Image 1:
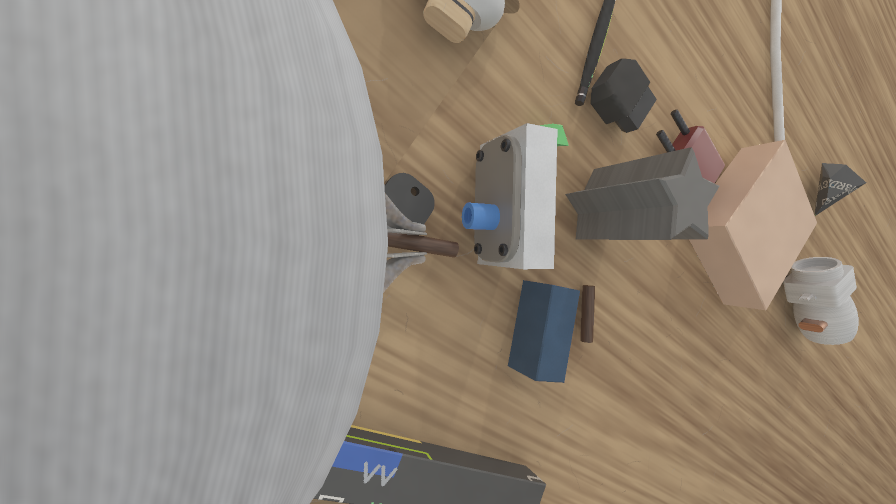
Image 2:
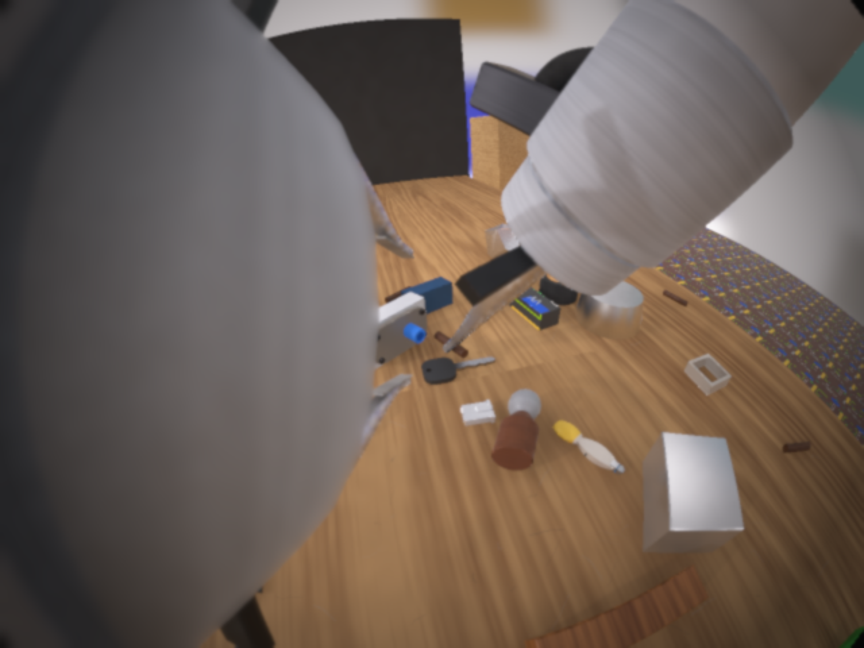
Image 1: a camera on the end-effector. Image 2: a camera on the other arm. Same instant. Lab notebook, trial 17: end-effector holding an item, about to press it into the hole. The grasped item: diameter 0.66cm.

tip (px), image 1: x=455, y=249
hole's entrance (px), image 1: x=467, y=215
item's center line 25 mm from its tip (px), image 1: x=399, y=240
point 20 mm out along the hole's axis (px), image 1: x=422, y=213
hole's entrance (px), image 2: x=420, y=336
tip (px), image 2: x=437, y=335
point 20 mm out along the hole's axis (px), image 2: x=440, y=347
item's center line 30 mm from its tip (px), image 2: x=464, y=353
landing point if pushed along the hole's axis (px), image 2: x=434, y=333
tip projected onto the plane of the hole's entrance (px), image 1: x=461, y=249
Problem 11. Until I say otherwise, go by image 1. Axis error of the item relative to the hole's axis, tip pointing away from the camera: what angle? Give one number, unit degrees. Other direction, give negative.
0
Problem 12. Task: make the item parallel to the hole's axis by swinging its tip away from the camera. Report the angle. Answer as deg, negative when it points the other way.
0
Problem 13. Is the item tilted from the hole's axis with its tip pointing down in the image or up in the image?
down
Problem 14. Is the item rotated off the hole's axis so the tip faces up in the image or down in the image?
down
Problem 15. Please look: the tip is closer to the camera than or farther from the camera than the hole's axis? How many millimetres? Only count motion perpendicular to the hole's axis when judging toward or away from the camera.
farther, 4.9 mm
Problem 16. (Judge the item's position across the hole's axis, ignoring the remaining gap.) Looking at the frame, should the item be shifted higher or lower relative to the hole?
Higher
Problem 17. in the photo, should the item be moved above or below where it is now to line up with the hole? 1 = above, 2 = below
1
